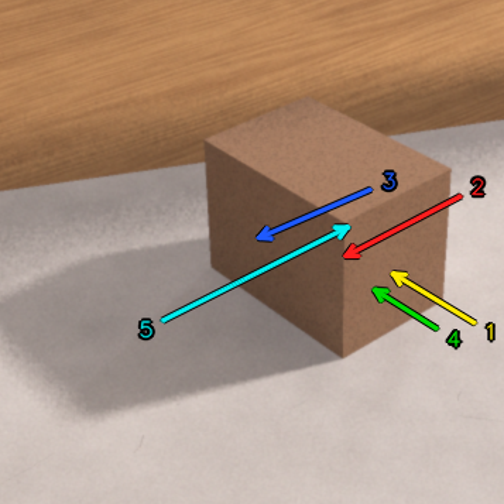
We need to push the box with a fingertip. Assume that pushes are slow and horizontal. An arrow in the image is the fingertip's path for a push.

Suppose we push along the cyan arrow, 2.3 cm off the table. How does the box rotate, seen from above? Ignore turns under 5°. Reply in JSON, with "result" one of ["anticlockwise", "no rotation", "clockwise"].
{"result": "anticlockwise"}
